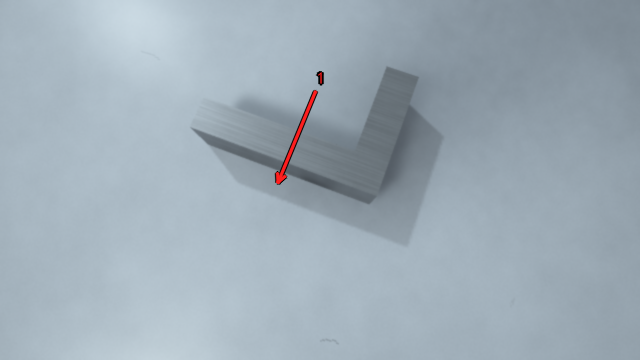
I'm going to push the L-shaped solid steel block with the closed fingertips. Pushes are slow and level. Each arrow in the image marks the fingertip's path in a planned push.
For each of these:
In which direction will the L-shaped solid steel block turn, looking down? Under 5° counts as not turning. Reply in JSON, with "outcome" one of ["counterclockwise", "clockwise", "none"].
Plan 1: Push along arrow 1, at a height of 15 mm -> {"outcome": "counterclockwise"}
